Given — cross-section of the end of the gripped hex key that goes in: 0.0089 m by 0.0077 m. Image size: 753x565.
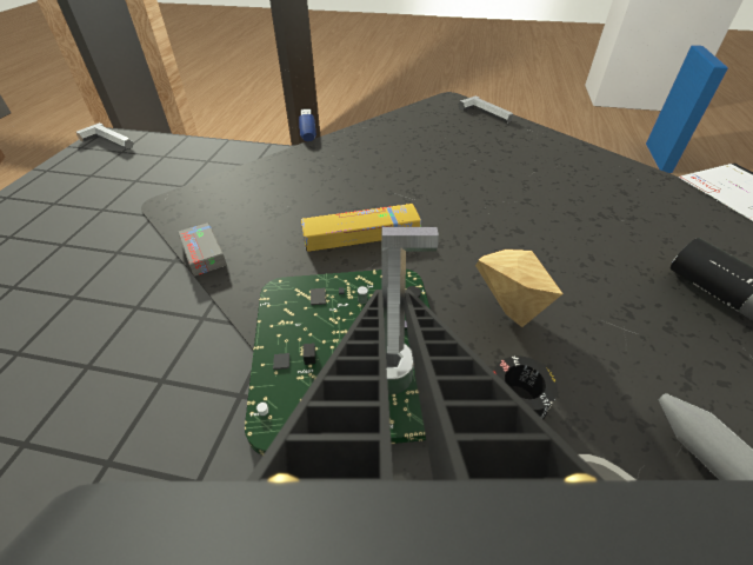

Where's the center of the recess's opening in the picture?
(390, 358)
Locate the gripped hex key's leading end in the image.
(392, 350)
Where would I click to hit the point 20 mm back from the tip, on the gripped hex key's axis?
(393, 302)
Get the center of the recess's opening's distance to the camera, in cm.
17.7 cm
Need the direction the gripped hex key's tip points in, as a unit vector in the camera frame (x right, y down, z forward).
[0.00, 0.96, 0.29]
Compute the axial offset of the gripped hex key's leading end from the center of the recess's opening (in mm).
5.8 mm
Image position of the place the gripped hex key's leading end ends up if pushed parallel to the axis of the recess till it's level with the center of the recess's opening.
(392, 358)
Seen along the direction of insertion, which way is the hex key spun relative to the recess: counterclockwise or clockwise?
It's spun clockwise.
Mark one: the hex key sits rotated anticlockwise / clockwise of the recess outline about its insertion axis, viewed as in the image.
clockwise
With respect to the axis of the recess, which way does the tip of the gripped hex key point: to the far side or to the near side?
near side
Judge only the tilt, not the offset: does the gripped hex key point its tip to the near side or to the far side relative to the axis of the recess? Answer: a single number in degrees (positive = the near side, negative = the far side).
27.5
